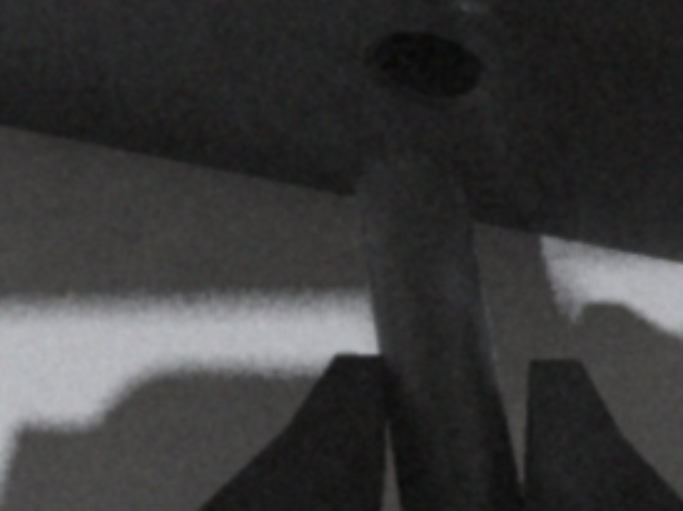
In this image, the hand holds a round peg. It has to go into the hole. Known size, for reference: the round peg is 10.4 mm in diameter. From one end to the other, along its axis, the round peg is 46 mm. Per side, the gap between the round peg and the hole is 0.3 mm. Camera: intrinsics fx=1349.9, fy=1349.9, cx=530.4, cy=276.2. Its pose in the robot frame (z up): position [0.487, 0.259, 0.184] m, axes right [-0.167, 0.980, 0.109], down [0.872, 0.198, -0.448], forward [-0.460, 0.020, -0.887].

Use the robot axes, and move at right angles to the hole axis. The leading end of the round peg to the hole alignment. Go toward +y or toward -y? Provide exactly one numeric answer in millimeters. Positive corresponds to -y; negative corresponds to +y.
0.8
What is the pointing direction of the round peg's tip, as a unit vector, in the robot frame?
[-0.94, -0.33, -0.09]
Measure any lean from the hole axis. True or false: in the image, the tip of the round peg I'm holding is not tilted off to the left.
False
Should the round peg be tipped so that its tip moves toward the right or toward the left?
Its tip should move toward the right.
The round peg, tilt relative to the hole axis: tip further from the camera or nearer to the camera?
further
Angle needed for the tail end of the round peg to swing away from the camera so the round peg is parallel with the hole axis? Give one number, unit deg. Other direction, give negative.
8
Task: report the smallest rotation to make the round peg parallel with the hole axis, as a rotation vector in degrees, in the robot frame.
[0, 5, -20]
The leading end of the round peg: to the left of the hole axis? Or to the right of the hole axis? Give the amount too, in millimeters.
right, 0.9 mm
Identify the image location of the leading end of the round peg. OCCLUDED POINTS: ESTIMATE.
[408, 185]
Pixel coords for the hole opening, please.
[427, 73]
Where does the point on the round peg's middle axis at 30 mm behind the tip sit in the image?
[456, 471]
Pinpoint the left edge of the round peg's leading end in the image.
[355, 186]
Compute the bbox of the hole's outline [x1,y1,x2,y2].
[374, 38, 481, 105]
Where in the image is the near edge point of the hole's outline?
[435, 41]
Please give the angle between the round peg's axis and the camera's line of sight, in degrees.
55 degrees
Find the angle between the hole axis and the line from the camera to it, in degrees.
55 degrees
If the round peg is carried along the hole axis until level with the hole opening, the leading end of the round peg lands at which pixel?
[434, 79]
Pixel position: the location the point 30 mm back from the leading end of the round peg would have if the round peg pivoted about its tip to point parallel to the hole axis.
[335, 478]
